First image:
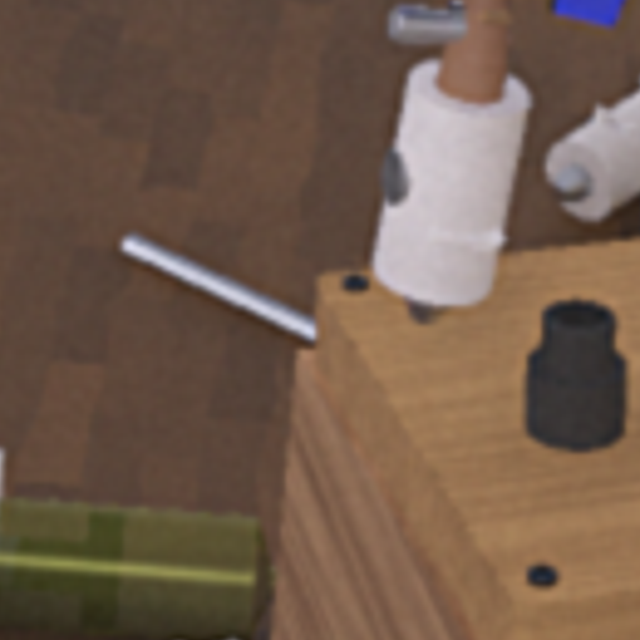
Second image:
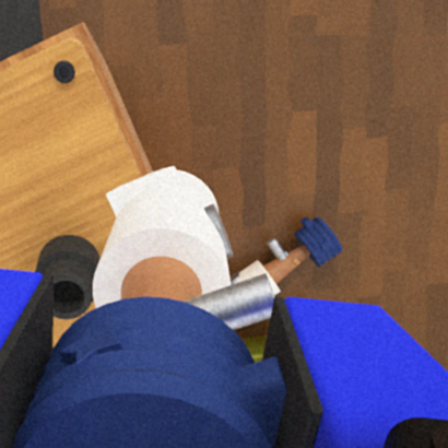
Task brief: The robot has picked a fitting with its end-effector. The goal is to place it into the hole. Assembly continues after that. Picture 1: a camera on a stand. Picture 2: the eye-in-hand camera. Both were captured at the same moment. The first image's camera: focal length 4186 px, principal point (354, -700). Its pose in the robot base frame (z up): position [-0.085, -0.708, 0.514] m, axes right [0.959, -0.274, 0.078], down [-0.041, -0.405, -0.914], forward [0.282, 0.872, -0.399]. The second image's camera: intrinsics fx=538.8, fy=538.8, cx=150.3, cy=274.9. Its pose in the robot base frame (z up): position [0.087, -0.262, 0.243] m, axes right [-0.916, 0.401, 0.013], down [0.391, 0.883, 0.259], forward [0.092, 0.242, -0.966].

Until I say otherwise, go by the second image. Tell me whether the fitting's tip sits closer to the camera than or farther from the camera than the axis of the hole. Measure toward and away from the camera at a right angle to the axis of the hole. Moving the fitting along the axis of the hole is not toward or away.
Closer

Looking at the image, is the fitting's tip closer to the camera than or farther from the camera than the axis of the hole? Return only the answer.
Closer

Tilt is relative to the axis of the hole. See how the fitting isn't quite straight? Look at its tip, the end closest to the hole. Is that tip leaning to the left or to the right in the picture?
Right

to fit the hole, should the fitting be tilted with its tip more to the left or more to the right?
left

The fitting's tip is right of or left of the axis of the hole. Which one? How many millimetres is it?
Right, 22.0 mm

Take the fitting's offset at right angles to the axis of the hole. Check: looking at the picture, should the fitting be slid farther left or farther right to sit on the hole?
Farther left

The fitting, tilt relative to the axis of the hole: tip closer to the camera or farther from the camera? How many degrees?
Farther, 0.8°

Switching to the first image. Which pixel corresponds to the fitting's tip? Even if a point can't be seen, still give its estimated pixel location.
(423, 318)

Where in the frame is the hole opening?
(579, 315)

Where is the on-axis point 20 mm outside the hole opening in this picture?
(584, 190)

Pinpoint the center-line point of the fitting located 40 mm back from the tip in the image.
(474, 64)

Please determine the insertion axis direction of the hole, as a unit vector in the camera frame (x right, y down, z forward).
[-0.03, 0.97, 0.23]

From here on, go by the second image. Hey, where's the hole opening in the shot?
(65, 297)

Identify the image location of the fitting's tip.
(170, 206)

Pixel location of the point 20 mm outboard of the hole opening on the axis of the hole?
(59, 348)

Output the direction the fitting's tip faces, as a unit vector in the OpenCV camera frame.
[0.06, -0.41, 0.91]

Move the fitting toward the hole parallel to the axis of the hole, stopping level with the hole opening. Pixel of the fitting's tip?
(164, 192)

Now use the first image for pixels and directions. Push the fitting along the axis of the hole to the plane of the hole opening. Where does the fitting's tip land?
(421, 375)
